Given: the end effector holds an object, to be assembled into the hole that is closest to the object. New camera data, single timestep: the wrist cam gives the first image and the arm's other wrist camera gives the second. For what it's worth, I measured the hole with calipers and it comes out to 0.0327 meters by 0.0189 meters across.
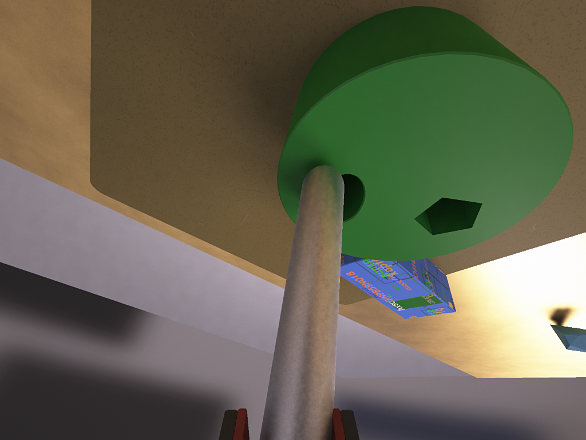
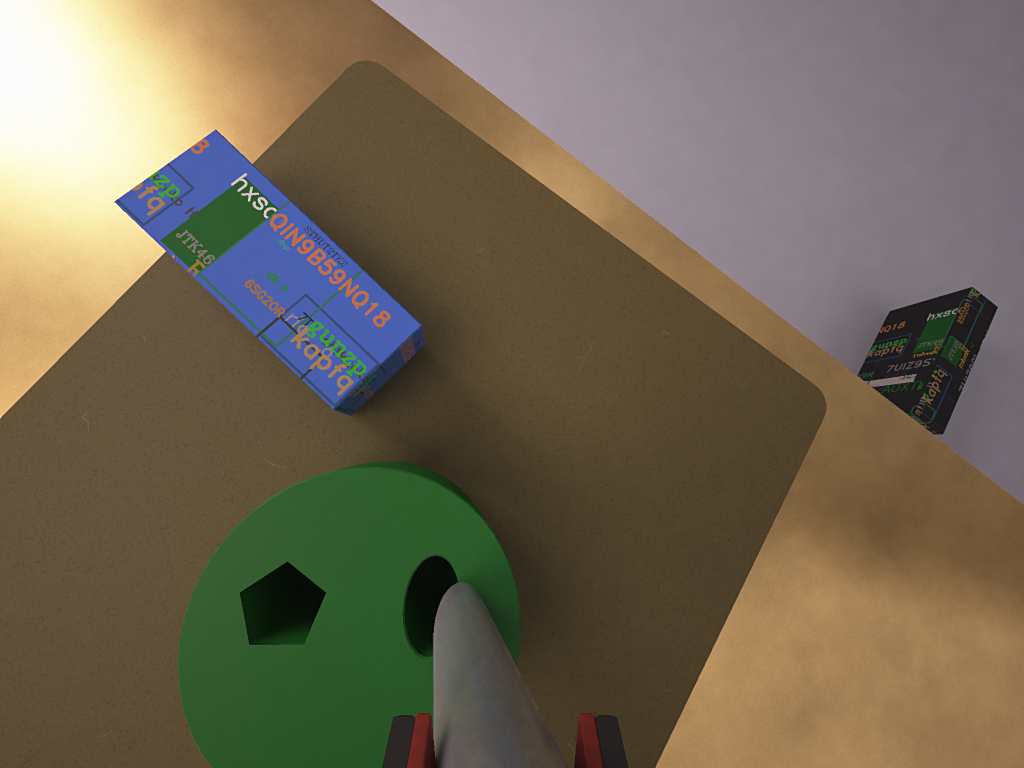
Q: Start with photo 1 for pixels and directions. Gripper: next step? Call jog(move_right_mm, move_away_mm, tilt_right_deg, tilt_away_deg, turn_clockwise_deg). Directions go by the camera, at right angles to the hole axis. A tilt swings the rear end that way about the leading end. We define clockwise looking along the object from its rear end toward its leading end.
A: jog(9.0, 9.1, 0, -8, 3)
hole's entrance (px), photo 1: (341, 201)
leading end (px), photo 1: (322, 191)
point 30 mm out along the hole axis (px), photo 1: (339, 255)
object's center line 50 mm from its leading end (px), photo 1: (309, 306)
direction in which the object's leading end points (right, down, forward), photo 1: [0.16, -0.83, 0.54]
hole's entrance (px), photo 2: (432, 606)
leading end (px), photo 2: (461, 634)
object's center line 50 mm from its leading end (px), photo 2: (474, 696)
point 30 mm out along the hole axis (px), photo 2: (432, 645)
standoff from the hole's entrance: 3 mm
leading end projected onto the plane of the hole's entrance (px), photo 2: (460, 630)
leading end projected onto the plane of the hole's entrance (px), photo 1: (323, 186)
